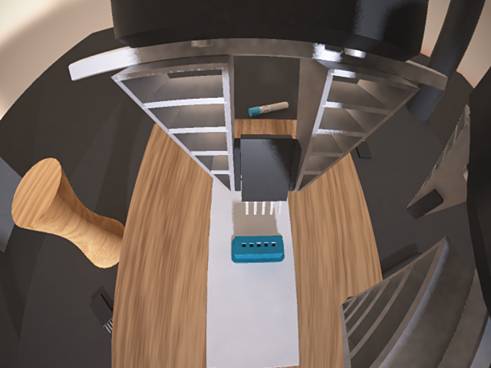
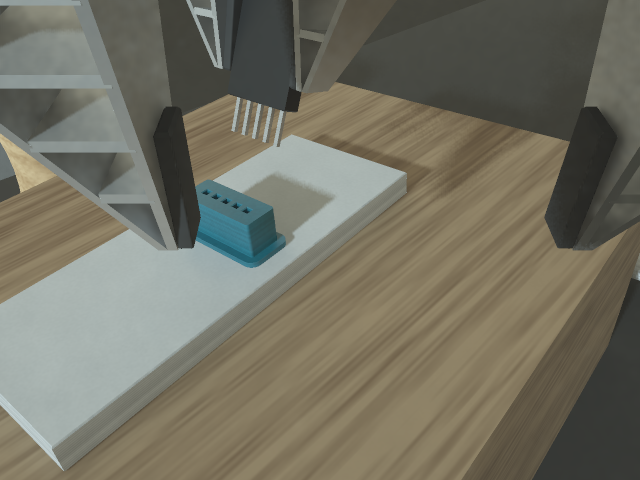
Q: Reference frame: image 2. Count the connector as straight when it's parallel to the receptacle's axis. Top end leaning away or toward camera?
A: away

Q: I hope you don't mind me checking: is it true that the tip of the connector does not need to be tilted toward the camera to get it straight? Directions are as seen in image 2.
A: Yes

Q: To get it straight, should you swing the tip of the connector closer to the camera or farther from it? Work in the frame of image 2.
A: farther

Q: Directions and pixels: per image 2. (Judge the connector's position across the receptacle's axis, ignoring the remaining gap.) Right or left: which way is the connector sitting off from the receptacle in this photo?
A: right

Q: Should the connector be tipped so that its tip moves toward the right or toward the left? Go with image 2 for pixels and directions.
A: Its tip should move toward the right.

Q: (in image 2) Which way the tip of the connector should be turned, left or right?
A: It should be turned to the right.

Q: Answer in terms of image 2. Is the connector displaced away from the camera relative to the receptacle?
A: Yes
